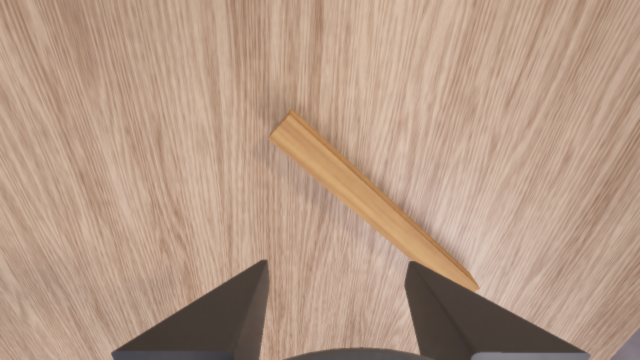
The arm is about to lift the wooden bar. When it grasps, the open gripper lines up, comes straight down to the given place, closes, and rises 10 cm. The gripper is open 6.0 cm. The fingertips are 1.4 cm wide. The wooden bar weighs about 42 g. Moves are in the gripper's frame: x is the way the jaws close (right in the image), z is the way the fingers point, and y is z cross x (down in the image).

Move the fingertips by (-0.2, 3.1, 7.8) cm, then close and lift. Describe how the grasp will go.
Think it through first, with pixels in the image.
Open fingertips: (286, 222) and (367, 223)
Their height above the table: 1.0 cm
Way in: a finger hits the wooden bar at (371, 226).
Answer: A finger hits the wooden bar on the way in.

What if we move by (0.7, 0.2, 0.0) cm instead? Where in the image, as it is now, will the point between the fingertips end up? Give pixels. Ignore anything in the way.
(354, 275)

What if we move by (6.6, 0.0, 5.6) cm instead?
(438, 205)

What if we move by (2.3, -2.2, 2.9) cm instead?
(383, 194)

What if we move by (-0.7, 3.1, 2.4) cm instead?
(320, 280)

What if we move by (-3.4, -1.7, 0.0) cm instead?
(255, 241)
